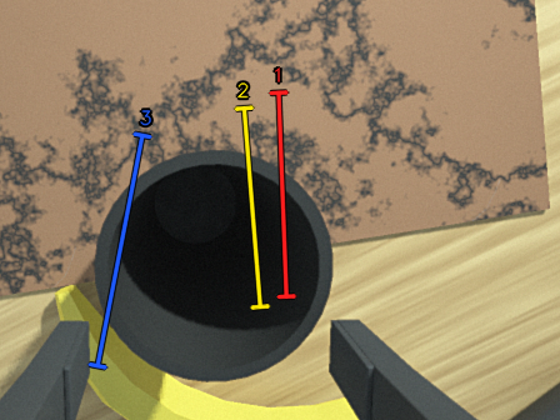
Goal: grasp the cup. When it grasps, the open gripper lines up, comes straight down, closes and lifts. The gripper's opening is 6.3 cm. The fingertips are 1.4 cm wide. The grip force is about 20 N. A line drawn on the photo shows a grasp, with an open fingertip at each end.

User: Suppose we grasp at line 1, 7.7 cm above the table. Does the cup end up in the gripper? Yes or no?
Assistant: No
